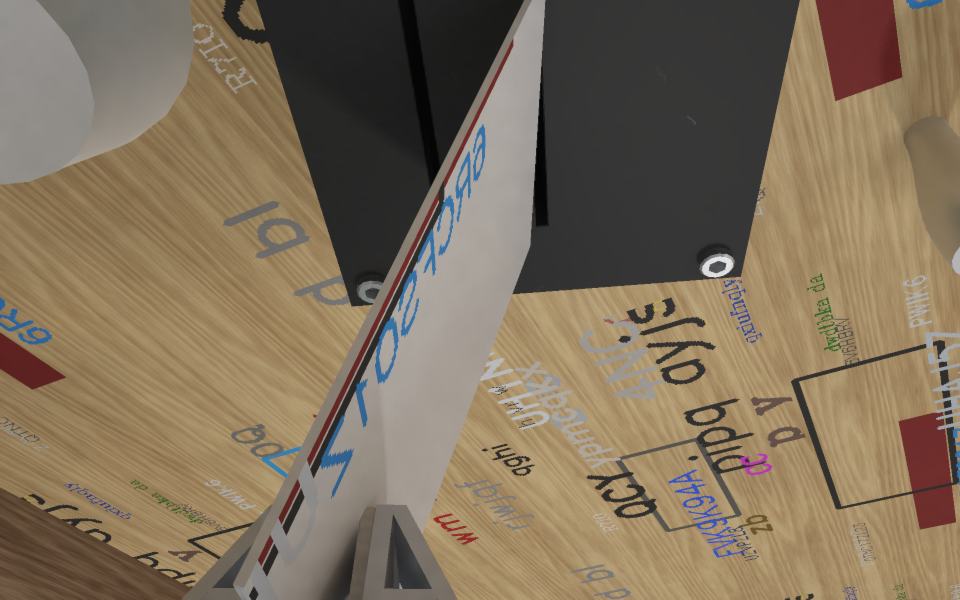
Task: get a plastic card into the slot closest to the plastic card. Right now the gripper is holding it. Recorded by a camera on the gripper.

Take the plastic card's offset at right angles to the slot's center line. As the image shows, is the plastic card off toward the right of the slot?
No

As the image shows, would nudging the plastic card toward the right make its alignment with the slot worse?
No

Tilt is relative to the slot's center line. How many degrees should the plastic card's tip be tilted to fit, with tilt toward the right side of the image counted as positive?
-19°

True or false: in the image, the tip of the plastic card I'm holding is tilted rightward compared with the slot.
True

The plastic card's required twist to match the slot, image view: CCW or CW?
CCW

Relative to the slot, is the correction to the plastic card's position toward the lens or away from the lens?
Toward the lens

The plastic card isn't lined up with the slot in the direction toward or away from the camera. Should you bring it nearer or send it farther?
Nearer

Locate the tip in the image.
[534, 127]

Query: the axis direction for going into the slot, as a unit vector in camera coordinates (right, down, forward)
[-0.03, -0.76, 0.65]

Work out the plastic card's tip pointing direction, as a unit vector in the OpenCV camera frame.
[0.30, -0.75, 0.59]

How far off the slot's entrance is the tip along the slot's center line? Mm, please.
2.2 mm

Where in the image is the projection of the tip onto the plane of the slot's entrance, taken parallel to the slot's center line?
[533, 119]

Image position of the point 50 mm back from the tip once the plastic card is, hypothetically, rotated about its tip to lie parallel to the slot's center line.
[563, 395]
